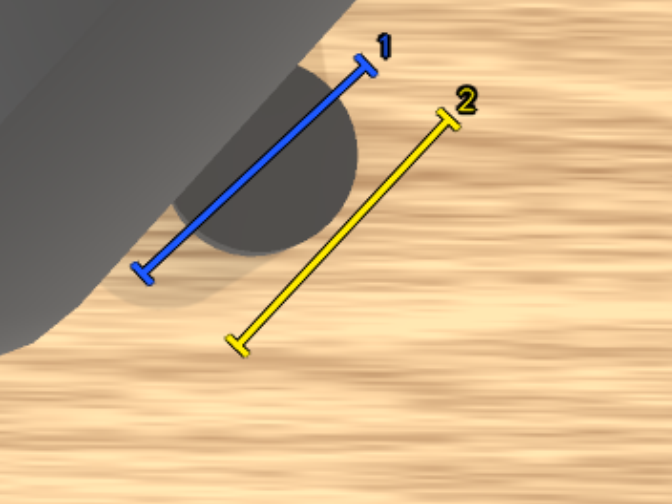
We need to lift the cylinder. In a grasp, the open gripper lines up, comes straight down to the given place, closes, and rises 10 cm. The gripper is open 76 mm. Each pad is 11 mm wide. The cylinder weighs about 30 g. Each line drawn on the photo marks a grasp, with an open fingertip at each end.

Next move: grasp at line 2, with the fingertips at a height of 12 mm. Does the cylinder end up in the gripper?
No.
